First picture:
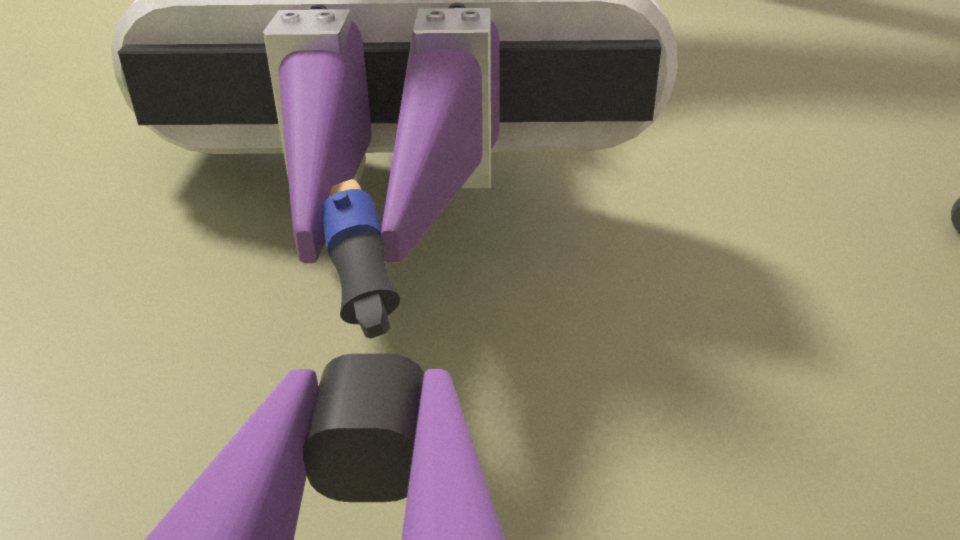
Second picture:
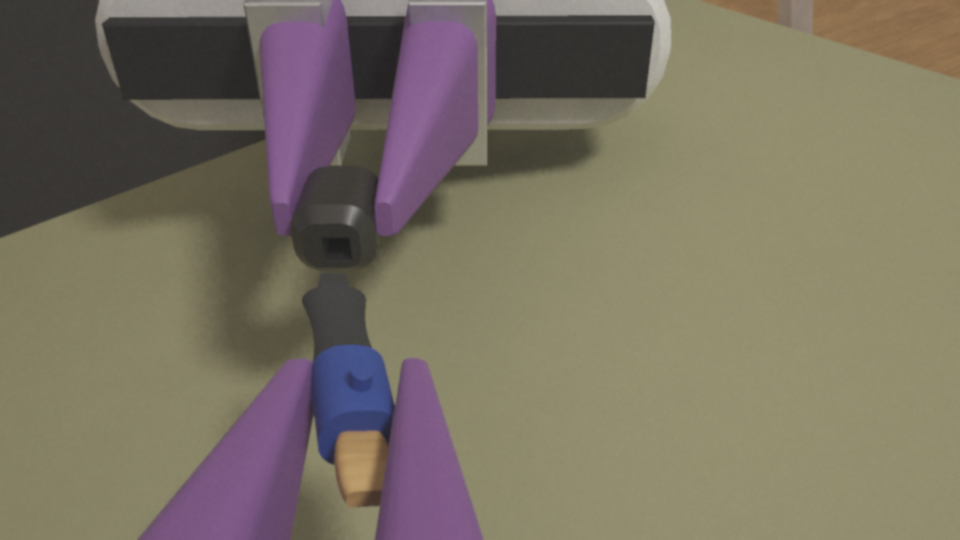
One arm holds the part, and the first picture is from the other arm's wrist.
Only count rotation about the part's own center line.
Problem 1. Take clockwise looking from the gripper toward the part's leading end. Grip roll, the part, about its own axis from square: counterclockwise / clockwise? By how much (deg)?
clockwise, 13 degrees

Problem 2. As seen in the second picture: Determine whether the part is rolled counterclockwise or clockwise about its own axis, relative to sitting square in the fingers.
clockwise

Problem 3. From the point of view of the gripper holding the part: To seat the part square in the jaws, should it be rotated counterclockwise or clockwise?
counterclockwise

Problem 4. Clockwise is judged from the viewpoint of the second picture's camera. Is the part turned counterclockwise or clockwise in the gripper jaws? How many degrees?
clockwise, 13 degrees

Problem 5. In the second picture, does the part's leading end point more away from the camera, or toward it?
away
